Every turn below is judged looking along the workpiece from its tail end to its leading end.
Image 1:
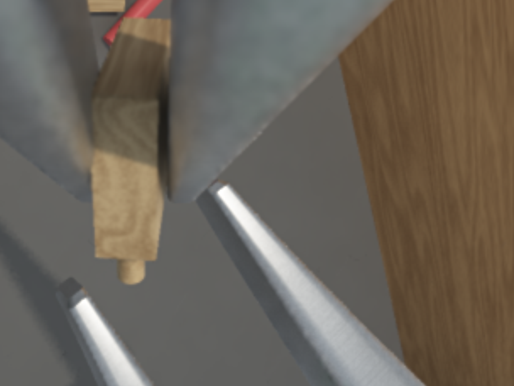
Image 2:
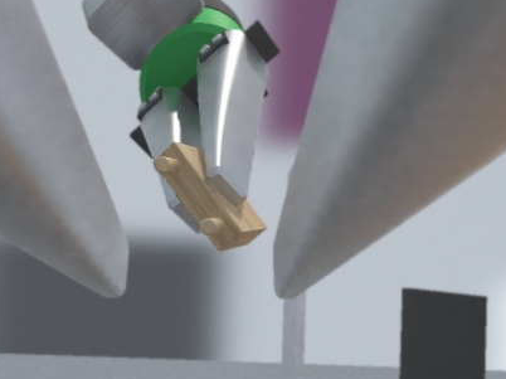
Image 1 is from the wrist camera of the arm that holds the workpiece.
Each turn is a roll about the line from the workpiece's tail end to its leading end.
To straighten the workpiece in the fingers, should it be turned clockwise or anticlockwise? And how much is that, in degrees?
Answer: 4.5° anticlockwise
